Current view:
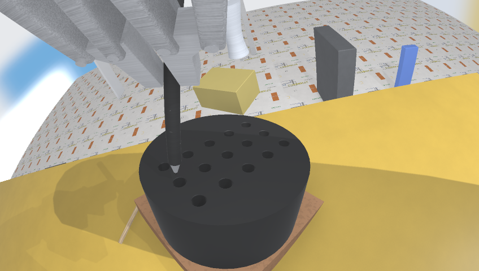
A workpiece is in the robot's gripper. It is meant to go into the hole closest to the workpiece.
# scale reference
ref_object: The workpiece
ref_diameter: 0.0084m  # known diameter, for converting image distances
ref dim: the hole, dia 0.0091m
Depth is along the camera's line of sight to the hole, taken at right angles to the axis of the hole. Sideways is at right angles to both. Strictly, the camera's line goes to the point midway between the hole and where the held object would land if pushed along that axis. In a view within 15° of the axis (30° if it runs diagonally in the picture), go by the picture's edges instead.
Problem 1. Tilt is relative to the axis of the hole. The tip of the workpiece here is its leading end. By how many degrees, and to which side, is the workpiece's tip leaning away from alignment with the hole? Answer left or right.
7 degrees, left

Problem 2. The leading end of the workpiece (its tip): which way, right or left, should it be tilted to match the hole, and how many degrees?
Right, 7°

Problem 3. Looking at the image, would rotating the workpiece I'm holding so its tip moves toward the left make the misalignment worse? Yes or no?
Yes

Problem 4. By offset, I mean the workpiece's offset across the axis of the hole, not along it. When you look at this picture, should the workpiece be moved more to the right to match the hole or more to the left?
right
